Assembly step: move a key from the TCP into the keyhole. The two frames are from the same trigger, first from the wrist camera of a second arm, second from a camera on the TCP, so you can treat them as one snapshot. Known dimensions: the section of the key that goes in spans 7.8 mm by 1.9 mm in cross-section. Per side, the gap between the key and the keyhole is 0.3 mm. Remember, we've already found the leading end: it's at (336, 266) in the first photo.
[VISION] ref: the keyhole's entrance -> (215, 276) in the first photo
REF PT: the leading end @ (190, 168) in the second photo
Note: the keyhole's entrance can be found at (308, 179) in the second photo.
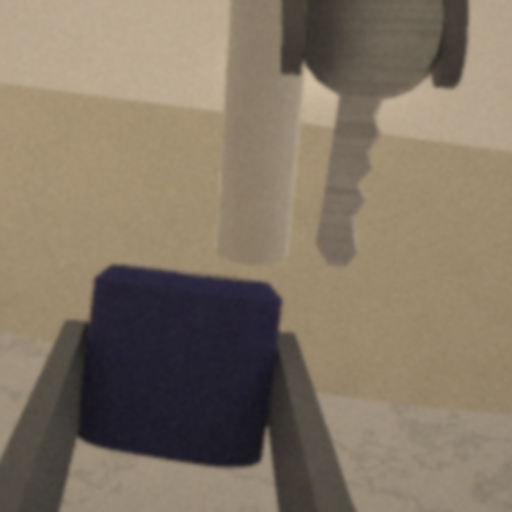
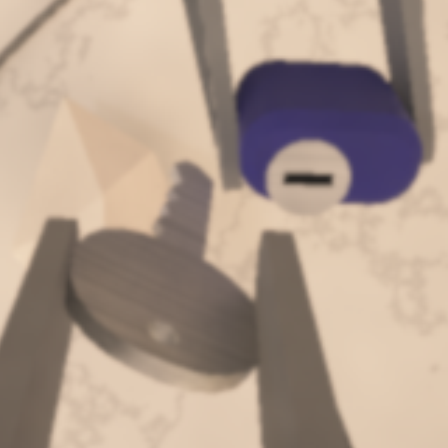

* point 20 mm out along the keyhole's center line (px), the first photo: (229, 157)
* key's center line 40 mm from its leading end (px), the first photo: (371, 30)
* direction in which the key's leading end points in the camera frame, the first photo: [-0.18, 0.97, -0.17]
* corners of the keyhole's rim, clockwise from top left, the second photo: (284, 171), (334, 173), (332, 186), (282, 184)
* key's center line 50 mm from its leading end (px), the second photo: (157, 348)
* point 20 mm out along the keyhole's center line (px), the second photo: (322, 236)
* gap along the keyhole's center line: 4 mm
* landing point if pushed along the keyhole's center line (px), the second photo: (191, 158)
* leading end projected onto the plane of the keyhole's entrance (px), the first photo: (333, 289)

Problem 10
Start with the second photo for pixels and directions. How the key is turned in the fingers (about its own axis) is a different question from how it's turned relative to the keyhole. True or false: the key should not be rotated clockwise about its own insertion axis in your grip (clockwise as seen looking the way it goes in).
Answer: True

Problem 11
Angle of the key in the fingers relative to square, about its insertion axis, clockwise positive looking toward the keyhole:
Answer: +23°

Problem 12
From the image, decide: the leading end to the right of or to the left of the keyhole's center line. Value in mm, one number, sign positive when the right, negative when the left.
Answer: -19

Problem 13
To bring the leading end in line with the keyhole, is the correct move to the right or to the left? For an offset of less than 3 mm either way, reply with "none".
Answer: right

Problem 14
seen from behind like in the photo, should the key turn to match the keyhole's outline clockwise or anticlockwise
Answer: anticlockwise

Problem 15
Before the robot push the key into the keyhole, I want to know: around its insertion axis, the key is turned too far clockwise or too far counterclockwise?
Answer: Too far clockwise

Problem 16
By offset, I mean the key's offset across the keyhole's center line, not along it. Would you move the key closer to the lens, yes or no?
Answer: No

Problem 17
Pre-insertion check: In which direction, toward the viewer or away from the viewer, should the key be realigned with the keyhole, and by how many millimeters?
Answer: Away from the viewer, 6 mm

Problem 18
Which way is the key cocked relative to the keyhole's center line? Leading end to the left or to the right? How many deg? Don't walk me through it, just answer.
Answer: right, 4°
